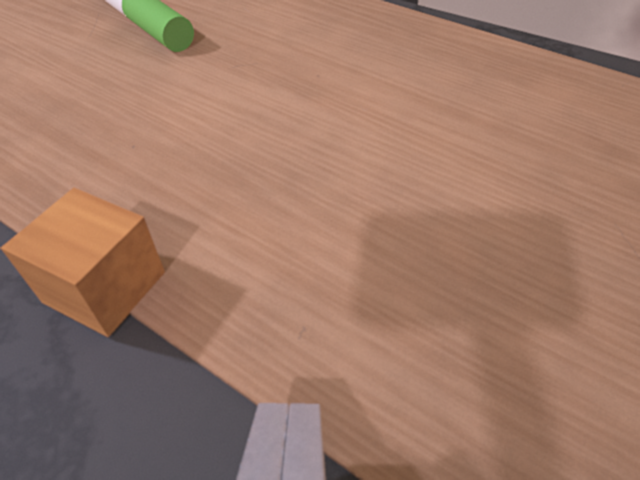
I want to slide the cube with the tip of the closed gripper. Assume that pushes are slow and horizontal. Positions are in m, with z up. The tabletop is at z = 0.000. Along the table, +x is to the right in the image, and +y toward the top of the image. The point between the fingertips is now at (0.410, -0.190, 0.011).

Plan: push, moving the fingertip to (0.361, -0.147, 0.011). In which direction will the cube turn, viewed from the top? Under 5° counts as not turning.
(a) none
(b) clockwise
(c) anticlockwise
a

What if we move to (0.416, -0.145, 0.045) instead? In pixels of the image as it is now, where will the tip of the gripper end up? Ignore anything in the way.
(318, 186)
